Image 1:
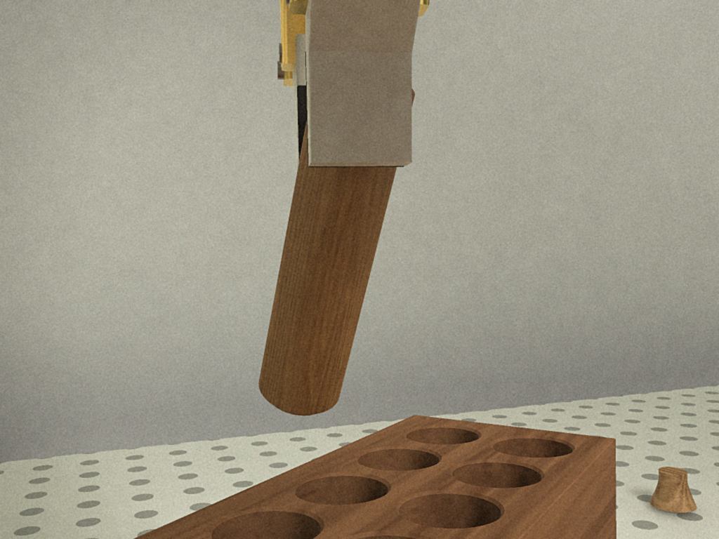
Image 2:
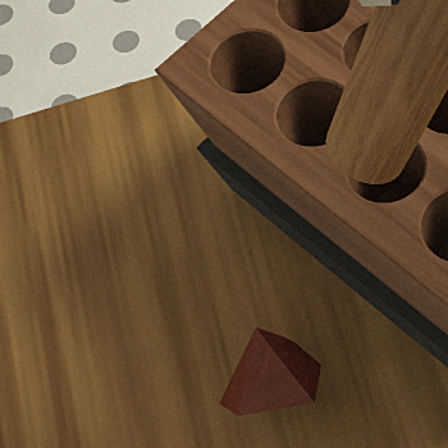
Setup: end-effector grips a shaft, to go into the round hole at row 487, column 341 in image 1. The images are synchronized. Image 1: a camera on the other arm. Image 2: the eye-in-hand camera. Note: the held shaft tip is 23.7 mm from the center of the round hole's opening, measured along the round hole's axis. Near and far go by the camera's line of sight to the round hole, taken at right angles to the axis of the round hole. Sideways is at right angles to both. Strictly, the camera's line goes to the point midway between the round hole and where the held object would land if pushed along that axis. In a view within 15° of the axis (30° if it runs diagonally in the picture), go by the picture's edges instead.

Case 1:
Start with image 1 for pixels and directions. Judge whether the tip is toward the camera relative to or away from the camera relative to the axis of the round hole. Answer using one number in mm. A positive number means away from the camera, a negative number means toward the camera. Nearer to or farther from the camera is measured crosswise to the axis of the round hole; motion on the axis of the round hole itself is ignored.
-0.2
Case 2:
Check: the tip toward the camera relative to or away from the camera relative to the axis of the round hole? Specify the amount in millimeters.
toward, 0.2 mm
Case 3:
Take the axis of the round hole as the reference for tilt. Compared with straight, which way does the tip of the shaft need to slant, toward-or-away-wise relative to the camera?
Toward the camera
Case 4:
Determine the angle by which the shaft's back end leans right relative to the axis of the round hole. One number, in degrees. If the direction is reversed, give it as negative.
11
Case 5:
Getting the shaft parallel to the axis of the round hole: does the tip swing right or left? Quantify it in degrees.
right, 11°
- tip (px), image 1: (298, 394)
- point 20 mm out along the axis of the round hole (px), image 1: (340, 407)
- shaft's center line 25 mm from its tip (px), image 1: (316, 308)
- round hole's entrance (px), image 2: (385, 166)
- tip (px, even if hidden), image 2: (363, 155)
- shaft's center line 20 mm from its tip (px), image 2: (388, 102)
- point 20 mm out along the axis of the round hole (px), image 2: (371, 127)
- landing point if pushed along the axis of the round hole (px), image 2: (381, 198)
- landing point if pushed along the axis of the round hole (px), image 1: (299, 489)
